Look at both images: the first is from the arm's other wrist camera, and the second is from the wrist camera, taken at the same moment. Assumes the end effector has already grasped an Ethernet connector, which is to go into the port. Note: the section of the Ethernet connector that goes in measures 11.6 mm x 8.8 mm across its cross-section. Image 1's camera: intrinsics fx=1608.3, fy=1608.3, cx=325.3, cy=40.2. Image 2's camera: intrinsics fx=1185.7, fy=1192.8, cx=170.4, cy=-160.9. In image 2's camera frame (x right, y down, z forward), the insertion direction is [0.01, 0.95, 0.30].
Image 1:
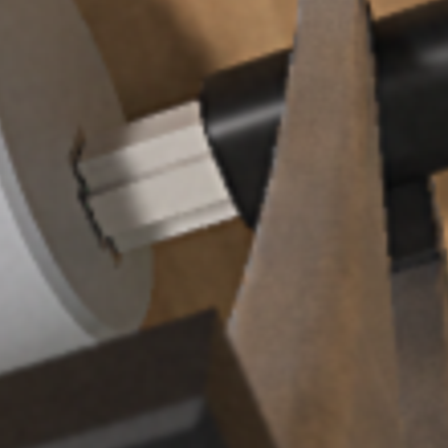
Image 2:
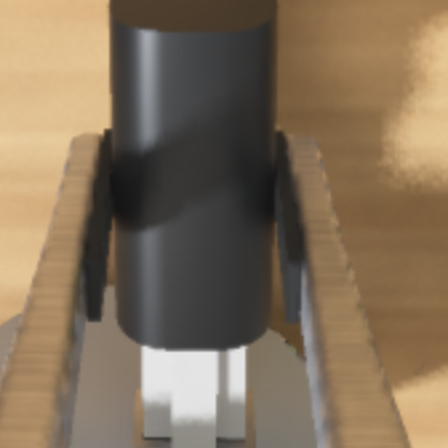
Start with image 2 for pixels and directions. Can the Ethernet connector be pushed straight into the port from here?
Yes. It's lined up and straight, so push it straight in.
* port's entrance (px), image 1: x=98, y=196
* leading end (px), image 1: x=100, y=195
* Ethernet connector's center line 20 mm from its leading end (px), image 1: x=269, y=140
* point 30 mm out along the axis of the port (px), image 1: x=354, y=113
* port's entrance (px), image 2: x=194, y=418
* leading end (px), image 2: x=194, y=417
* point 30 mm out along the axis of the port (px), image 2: x=194, y=196
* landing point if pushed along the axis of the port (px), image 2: x=194, y=418
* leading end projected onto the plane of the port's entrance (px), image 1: x=98, y=196
